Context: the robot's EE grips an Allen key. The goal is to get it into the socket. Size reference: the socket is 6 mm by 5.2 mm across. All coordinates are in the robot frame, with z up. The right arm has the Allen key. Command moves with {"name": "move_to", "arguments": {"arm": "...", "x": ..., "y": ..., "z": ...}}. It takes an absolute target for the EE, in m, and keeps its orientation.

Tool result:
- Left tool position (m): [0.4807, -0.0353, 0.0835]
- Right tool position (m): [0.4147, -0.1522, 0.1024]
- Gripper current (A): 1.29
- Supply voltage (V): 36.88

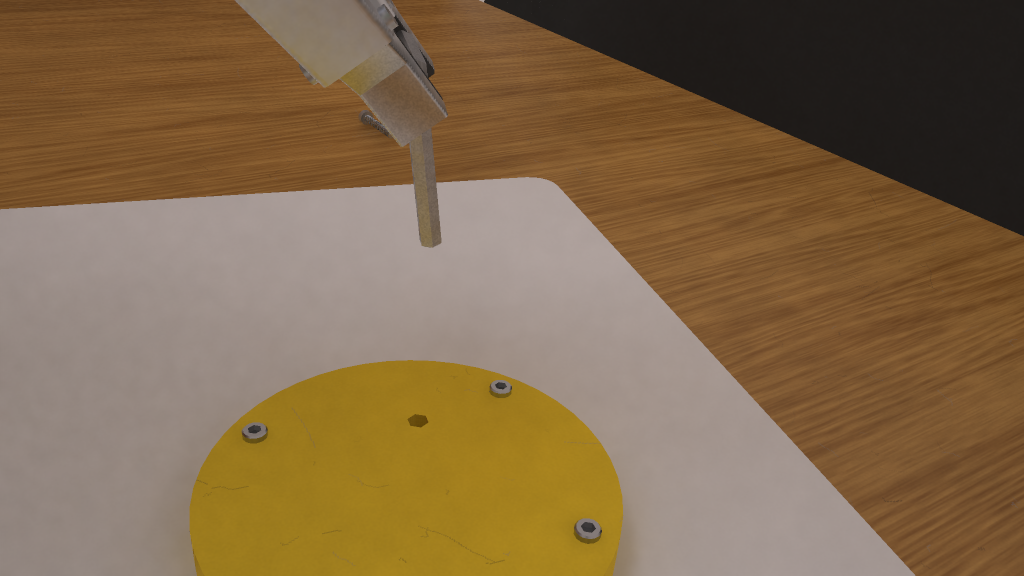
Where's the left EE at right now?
[0.4807, -0.0353, 0.0835]
